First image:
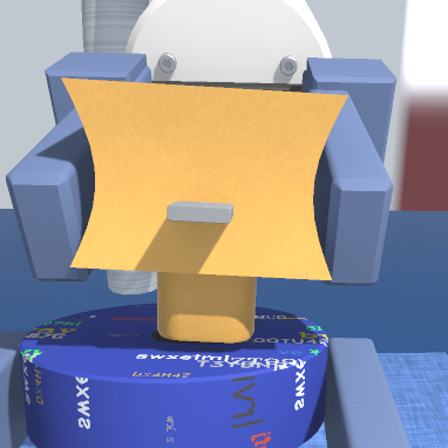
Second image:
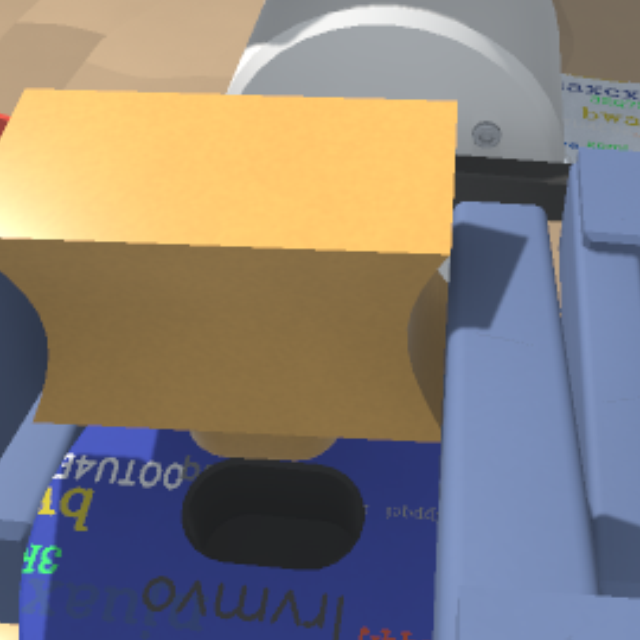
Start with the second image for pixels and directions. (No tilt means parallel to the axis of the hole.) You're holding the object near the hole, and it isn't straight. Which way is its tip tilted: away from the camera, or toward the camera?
toward
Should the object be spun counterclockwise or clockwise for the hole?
Clockwise
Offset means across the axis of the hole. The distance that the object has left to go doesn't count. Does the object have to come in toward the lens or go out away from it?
in
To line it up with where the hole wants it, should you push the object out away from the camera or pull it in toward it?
Pull in
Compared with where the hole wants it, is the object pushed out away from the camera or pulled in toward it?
Pushed out
